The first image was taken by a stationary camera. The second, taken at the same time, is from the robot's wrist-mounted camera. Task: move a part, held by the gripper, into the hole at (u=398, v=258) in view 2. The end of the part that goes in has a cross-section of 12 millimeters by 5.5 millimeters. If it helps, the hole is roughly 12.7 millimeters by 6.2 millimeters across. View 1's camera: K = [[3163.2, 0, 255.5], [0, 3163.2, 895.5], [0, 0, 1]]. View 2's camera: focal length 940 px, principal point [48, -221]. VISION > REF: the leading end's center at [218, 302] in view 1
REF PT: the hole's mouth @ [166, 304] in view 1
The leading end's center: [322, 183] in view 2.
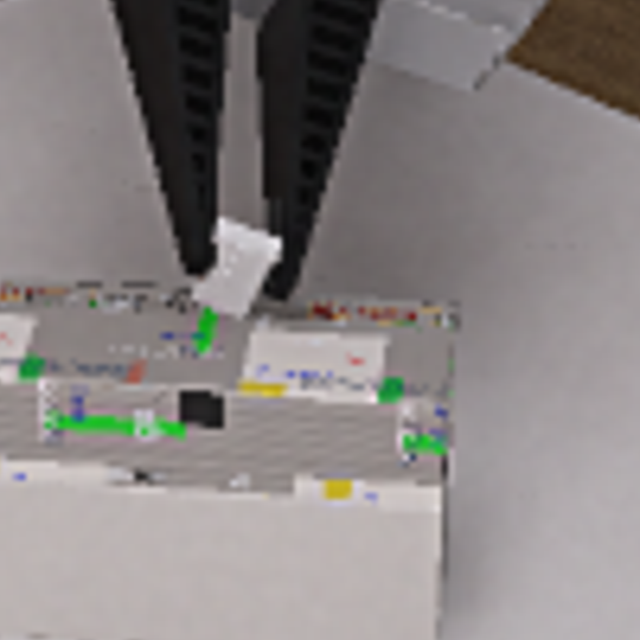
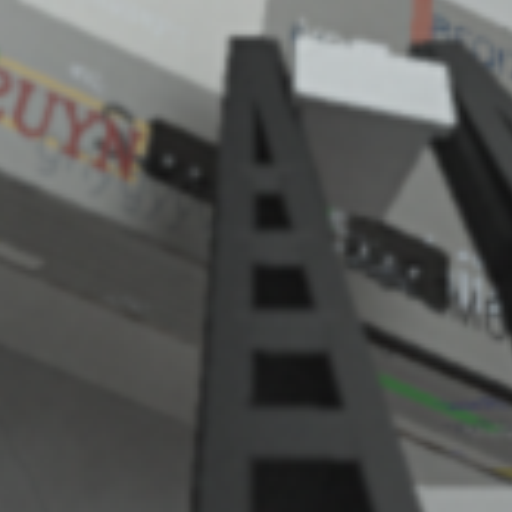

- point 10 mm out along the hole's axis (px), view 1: [166, 261]
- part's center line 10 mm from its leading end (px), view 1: [235, 266]
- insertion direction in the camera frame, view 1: [-0.01, 0.79, 0.61]
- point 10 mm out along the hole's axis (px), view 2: [466, 241]
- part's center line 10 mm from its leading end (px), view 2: [348, 128]
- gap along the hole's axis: 2.7 mm
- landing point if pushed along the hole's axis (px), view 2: [306, 189]
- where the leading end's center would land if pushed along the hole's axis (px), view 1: [218, 314]
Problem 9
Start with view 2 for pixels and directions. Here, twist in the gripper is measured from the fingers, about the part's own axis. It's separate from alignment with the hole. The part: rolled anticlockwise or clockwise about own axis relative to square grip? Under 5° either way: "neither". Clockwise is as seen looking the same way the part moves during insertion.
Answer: clockwise
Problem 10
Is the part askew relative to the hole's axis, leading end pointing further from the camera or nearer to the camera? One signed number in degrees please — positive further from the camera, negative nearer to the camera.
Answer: 12
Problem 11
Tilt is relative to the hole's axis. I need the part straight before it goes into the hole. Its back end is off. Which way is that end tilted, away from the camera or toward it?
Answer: Toward the camera.
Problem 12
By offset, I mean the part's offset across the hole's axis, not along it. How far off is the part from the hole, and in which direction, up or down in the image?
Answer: 8.5 mm up
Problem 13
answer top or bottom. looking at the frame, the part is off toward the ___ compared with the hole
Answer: top
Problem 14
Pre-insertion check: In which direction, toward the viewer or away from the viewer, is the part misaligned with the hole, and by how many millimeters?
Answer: Toward the viewer, 7.8 mm
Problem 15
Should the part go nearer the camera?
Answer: No
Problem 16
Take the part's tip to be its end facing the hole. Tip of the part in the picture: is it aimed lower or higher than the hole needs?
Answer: lower
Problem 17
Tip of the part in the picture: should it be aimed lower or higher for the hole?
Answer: higher
